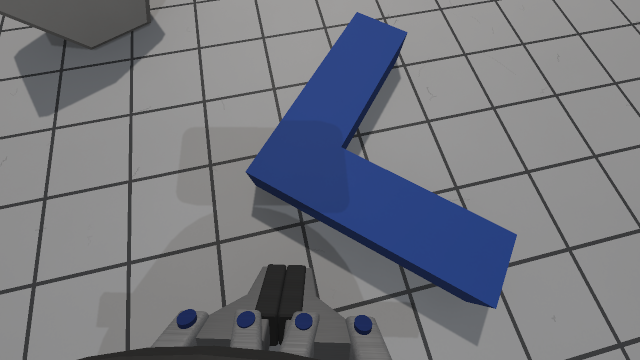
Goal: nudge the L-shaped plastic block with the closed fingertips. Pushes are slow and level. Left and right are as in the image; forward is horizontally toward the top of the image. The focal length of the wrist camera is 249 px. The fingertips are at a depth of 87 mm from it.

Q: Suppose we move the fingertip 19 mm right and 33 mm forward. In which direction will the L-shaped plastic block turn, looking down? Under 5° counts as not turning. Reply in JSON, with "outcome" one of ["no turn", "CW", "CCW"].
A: {"outcome": "no turn"}
